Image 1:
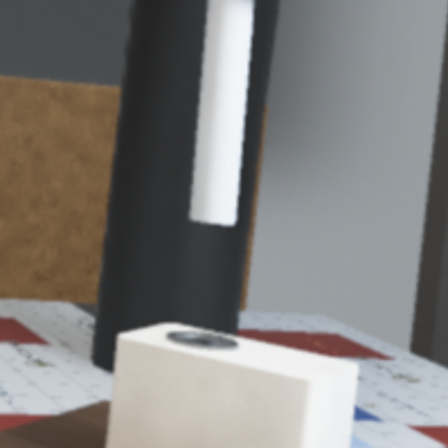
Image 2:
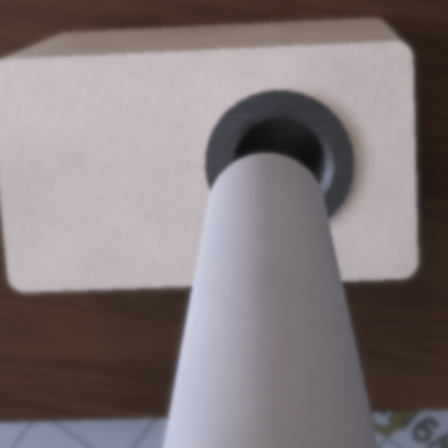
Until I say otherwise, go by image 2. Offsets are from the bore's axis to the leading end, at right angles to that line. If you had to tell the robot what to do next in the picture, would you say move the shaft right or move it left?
I'd say move it right.
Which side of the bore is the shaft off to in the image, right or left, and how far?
Left, 0.8 mm
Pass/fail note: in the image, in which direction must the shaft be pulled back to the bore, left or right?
Right
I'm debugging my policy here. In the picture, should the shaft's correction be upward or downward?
Downward
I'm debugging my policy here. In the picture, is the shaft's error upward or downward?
Upward
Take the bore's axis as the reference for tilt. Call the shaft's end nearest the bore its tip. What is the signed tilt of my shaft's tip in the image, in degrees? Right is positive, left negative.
-2°
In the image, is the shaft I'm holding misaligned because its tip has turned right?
No
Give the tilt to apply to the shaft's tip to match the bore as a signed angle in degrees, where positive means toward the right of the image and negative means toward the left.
+2°
